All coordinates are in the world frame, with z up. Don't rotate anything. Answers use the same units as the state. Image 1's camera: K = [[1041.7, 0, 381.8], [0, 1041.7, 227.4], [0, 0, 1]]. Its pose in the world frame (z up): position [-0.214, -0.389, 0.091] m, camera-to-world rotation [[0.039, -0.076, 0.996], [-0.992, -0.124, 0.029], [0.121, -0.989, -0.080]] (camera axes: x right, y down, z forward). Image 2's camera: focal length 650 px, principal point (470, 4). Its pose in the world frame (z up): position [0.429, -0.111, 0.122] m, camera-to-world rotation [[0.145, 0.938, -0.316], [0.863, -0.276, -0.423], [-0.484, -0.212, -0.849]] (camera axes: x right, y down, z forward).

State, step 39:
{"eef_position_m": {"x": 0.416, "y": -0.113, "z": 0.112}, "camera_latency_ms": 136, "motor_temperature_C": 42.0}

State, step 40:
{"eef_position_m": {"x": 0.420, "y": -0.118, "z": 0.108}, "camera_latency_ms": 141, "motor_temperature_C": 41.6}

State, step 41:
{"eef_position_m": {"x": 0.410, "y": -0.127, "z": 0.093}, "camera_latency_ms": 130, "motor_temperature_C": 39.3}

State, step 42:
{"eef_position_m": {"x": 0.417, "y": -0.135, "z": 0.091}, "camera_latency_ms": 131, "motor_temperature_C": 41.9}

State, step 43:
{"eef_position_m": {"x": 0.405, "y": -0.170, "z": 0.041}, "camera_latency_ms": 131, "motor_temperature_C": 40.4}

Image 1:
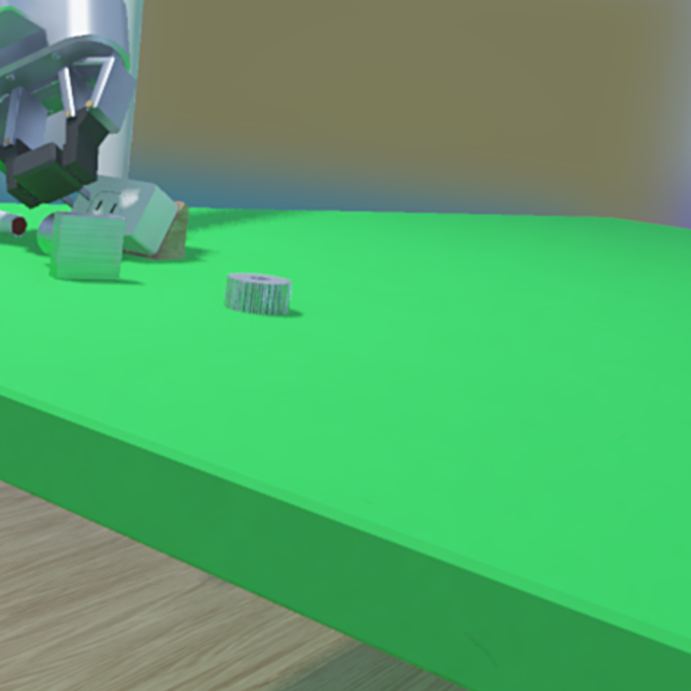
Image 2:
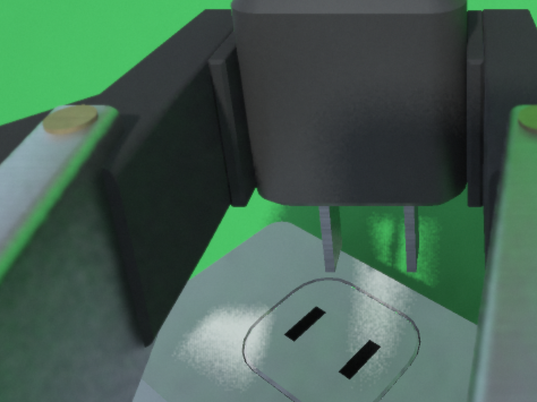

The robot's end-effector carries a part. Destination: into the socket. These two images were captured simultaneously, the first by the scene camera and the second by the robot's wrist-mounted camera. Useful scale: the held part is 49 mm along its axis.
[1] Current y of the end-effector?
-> -0.170 m
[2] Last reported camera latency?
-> 131 ms
